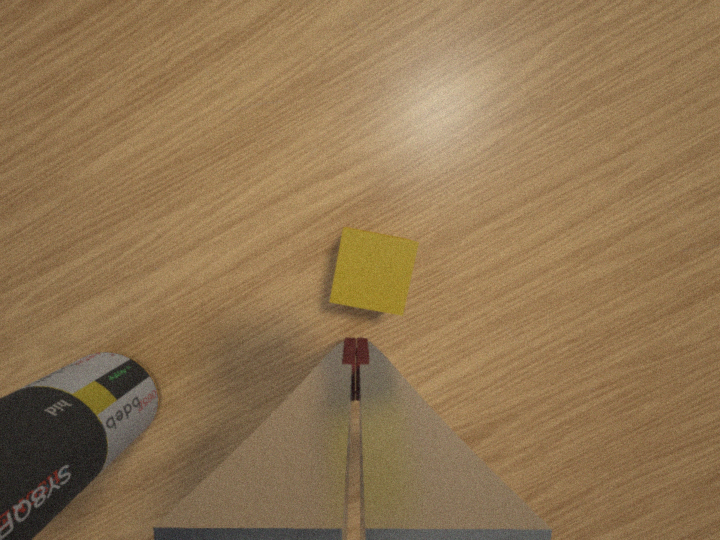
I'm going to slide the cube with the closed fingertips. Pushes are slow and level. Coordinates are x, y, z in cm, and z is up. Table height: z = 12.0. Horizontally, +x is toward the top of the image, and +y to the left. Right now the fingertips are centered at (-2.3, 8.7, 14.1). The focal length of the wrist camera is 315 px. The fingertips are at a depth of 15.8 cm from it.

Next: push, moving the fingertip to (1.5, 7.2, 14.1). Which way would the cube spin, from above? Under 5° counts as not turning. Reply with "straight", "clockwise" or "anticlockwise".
anticlockwise

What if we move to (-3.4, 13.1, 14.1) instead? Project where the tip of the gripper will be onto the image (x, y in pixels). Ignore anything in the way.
(268, 374)

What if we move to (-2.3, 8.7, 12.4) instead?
(356, 340)
